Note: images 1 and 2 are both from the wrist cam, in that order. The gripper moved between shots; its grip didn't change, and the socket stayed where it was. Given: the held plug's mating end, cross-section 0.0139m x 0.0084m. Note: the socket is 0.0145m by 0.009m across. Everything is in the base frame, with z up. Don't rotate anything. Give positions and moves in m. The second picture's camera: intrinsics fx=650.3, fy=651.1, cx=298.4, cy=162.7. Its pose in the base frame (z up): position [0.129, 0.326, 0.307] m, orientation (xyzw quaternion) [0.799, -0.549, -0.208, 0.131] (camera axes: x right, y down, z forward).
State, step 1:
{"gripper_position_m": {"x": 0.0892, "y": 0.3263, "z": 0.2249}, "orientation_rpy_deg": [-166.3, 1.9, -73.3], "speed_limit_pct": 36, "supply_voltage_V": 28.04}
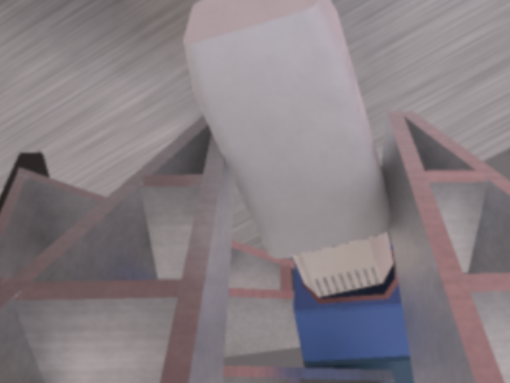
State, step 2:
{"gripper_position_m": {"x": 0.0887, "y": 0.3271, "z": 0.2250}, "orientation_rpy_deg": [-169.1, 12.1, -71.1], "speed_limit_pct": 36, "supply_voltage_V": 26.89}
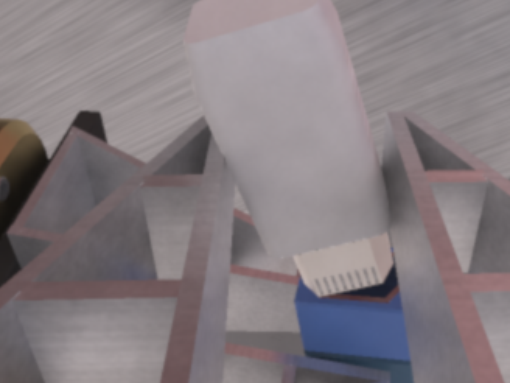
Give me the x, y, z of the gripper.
{"x": 0.0887, "y": 0.3271, "z": 0.2250}
